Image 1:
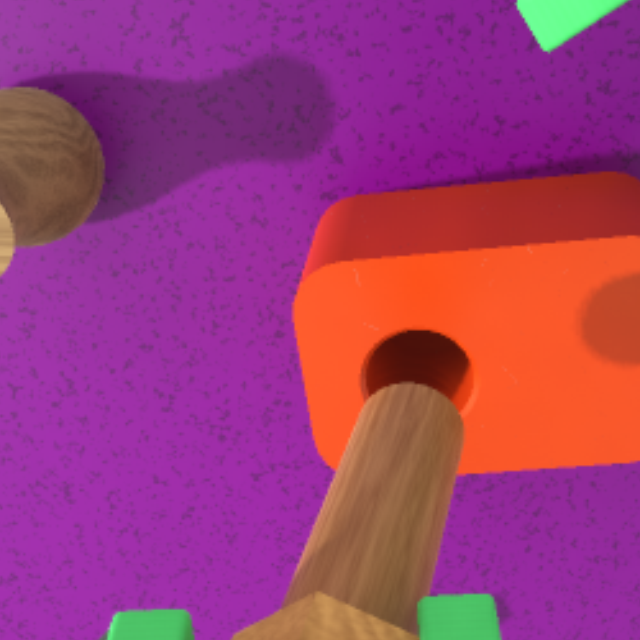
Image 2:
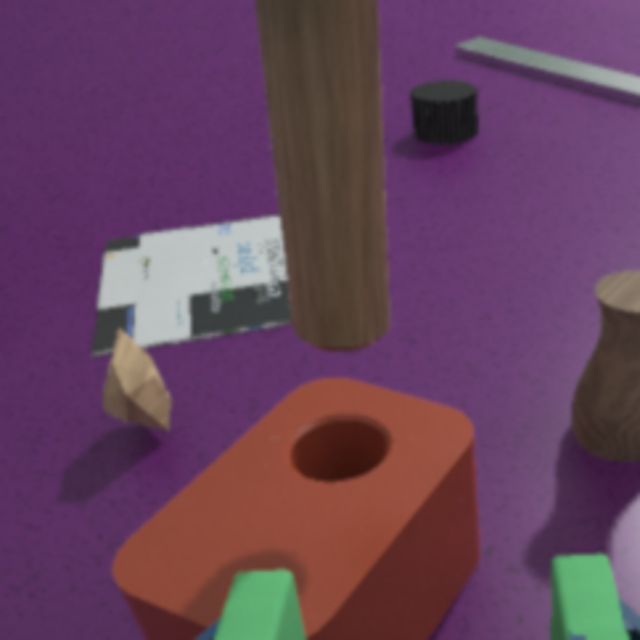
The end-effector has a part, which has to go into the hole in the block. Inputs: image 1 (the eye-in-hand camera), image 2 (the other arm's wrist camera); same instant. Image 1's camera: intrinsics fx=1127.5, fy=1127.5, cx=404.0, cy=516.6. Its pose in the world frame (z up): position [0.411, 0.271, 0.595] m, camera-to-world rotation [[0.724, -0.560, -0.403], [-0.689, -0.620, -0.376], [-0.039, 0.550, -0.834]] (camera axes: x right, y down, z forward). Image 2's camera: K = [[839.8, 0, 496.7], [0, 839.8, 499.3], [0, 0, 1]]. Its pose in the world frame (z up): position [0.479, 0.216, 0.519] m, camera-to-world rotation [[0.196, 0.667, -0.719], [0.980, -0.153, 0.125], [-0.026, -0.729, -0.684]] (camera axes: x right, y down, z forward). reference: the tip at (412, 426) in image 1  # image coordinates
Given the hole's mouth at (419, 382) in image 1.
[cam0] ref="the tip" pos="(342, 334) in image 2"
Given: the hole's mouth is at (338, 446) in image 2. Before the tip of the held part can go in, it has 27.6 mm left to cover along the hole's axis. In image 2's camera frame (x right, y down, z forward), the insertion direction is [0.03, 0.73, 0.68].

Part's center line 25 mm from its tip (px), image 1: (385, 511)
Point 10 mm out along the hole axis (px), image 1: (417, 408)
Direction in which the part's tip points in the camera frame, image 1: [0.15, -0.54, 0.83]
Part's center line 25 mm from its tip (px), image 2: (331, 189)
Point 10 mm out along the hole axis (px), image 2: (330, 405)
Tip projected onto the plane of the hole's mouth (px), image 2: (363, 455)
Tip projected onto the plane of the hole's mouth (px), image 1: (418, 350)

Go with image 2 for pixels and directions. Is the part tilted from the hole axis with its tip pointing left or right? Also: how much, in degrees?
5 degrees left

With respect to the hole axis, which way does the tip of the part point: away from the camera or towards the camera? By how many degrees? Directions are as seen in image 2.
4 degrees towards

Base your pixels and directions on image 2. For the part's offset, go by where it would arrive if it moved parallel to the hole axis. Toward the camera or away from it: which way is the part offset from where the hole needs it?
Toward

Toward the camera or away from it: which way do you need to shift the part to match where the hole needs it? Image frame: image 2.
Away

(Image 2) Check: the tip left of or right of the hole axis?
Right
